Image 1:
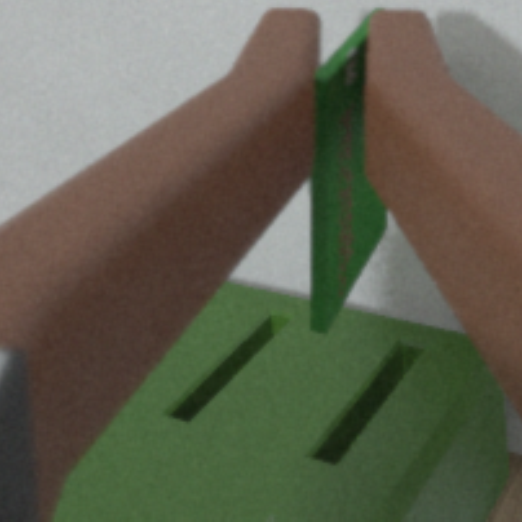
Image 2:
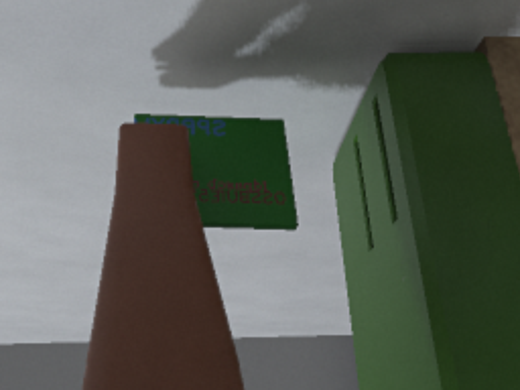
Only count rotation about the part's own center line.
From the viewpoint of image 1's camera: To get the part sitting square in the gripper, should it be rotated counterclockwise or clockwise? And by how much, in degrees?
Counterclockwise, 17 degrees
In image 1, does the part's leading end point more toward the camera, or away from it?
Away
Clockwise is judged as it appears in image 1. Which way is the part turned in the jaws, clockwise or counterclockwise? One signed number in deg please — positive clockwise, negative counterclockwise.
17
